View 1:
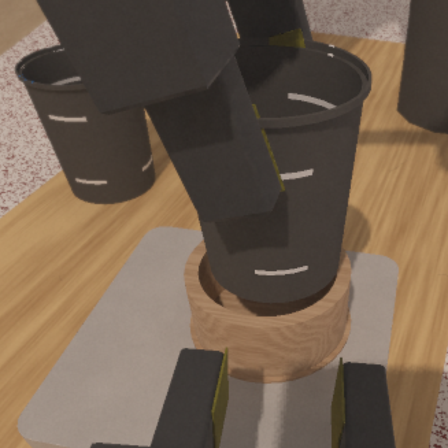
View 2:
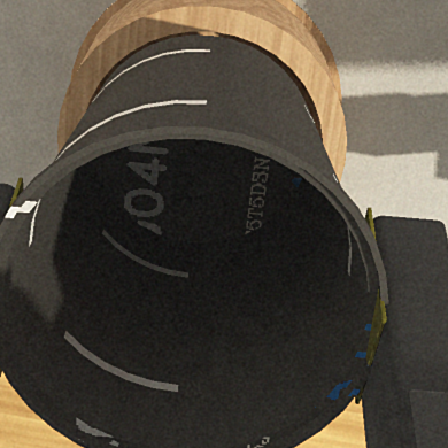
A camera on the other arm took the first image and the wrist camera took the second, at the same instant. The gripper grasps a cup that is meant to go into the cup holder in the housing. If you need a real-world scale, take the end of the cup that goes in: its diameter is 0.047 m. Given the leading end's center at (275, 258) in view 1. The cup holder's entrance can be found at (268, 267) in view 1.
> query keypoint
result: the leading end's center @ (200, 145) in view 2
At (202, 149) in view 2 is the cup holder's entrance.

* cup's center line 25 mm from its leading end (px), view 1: (272, 198)
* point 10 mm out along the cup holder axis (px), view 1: (267, 245)
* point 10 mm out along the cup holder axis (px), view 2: (200, 167)
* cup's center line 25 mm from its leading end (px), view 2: (196, 196)
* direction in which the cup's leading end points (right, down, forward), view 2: [-0.01, -0.40, 0.92]
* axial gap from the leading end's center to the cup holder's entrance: 4.3 mm
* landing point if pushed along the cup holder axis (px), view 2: (201, 137)
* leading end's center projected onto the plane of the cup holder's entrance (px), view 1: (275, 267)
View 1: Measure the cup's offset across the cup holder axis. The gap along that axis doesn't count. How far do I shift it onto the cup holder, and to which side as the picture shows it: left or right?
2.6 mm to the left
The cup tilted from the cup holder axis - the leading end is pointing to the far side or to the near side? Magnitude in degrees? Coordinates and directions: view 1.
0.0°
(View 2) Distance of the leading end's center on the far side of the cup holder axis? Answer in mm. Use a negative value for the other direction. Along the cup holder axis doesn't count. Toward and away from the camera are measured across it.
-2.6
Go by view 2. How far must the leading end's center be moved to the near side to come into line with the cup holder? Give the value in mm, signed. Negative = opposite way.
-2.6
